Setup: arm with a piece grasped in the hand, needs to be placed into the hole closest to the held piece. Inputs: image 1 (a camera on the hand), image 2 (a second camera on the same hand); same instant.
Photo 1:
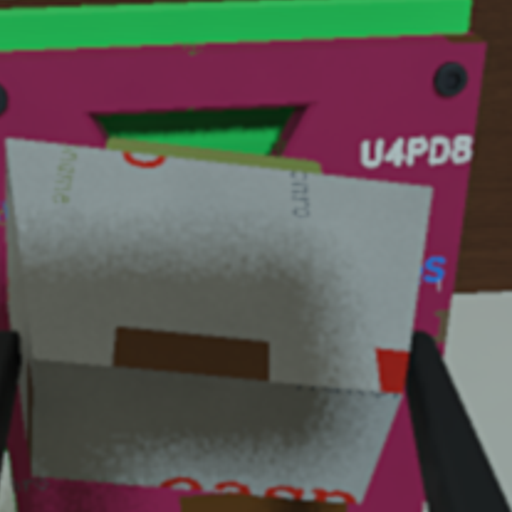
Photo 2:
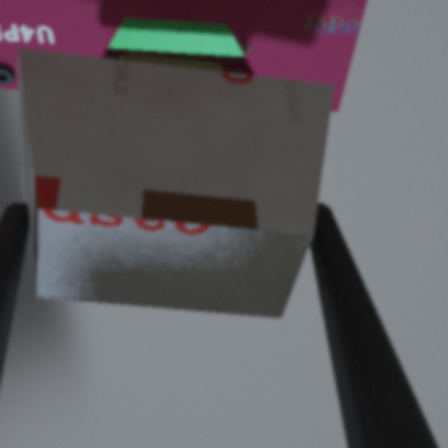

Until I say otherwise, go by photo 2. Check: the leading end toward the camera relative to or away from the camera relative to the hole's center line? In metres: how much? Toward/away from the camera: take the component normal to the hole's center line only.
Toward, 0.0005 m
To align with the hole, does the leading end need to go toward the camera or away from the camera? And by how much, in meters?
Away, 0.0005 m
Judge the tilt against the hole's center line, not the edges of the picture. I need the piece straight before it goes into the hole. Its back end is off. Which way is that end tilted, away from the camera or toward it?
Toward the camera.
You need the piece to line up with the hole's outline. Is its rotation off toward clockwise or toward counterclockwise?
It's off toward clockwise.
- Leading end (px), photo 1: [209, 179]
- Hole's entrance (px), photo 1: [201, 152]
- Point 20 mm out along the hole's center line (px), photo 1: [214, 199]
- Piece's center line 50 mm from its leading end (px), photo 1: [209, 411]
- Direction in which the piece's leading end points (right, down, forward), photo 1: [0.00, -0.69, 0.72]
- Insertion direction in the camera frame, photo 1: [-0.11, -0.53, 0.84]
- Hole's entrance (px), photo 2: [175, 48]
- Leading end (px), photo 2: [169, 80]
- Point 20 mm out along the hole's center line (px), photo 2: [165, 114]
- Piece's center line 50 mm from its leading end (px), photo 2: [169, 249]
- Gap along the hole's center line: 0.0107 m
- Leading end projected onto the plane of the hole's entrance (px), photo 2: [174, 46]
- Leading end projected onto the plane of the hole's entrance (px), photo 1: [202, 155]
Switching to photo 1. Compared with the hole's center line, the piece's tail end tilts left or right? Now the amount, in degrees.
Left, 8.7°
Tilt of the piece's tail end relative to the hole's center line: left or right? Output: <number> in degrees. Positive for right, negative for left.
-8.7
